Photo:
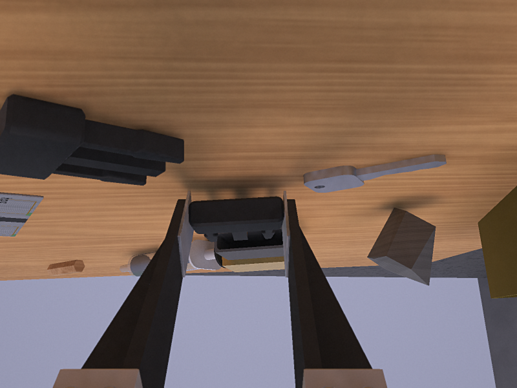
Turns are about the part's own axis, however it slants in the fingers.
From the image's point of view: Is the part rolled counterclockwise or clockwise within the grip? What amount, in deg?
counterclockwise, 3°
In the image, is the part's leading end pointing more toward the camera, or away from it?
away
